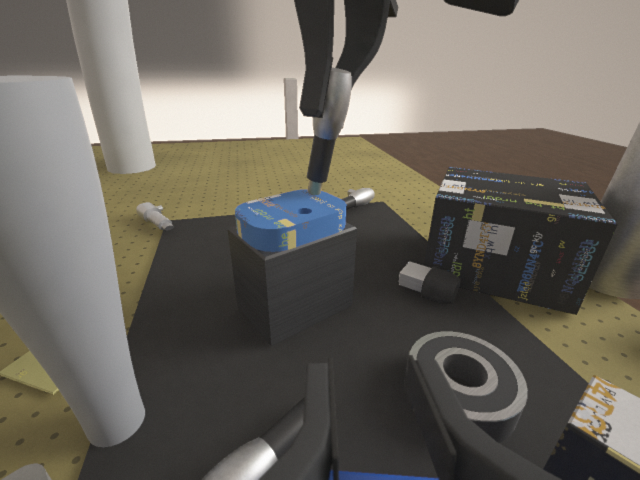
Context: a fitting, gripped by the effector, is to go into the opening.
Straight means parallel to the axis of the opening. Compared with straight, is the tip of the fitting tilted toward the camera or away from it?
The tip is tilted 6.4° away from the camera.
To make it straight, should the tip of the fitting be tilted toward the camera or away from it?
The tip should be tilted 6.4° toward the camera.
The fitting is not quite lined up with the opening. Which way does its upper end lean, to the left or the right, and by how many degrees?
To the right, 10.2°
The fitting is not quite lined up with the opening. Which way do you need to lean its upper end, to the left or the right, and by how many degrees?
To the left, 10.2°
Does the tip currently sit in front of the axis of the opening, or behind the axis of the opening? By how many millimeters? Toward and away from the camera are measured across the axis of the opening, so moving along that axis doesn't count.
23.4 mm behind
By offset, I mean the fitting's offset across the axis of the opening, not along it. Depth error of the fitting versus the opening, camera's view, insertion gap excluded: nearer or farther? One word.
farther
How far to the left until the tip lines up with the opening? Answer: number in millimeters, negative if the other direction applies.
4.8
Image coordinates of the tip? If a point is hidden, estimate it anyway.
(314, 192)
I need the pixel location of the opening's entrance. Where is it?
(304, 211)
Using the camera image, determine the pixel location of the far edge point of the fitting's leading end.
(314, 189)
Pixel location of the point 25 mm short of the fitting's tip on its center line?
(323, 146)
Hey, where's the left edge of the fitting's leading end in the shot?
(307, 191)
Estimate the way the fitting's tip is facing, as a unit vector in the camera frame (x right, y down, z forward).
[-0.19, 0.82, 0.55]
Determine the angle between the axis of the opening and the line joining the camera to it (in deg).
67.2
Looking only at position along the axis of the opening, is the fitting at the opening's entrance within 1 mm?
Yes
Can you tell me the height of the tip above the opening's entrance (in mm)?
0.9
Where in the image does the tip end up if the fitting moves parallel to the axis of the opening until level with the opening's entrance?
(314, 193)
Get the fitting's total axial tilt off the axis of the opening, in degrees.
12.0
